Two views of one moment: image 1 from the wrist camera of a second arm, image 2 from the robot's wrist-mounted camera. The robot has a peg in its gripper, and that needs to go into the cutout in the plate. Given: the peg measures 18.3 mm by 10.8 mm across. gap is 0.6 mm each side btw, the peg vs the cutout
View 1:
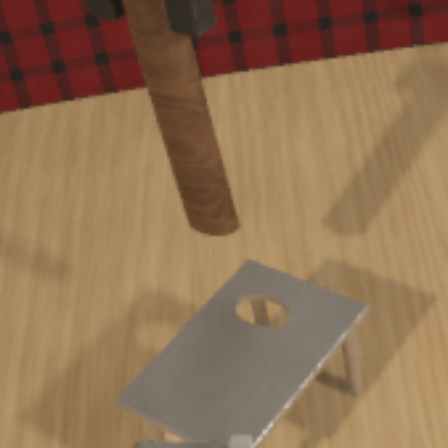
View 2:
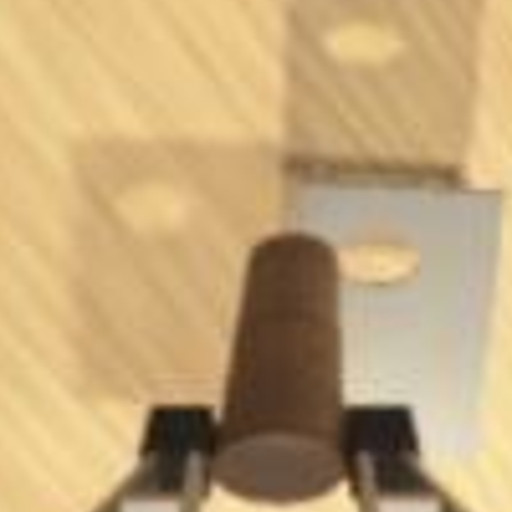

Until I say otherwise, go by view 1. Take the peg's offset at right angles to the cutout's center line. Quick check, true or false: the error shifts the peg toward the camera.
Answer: False

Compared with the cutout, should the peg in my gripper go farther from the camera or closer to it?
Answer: It should go closer to the camera.

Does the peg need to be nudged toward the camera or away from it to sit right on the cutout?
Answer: Toward it

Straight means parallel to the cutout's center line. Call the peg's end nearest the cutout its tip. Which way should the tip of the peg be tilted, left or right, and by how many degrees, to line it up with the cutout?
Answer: Left, 2 degrees

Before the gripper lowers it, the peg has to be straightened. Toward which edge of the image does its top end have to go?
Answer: Right

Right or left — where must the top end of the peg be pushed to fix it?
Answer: It must be pushed to the right.

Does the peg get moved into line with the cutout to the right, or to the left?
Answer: right
